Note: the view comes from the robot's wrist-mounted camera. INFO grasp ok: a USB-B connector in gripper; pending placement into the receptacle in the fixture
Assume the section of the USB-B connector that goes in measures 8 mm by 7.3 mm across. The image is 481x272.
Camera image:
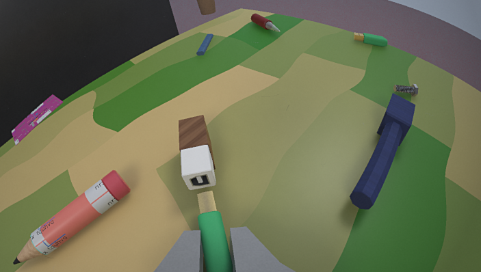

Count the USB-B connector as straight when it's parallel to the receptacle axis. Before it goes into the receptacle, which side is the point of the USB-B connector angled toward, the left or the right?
It's angled toward the left.

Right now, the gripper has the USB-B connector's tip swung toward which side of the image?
Left

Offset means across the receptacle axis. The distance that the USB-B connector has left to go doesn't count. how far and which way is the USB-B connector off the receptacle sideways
1.8 mm right

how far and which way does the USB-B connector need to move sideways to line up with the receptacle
1.8 mm left

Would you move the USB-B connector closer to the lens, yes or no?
Yes

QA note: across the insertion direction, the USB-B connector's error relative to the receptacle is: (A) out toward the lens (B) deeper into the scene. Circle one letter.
B

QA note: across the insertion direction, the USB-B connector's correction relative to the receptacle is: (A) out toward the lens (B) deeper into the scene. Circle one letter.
A
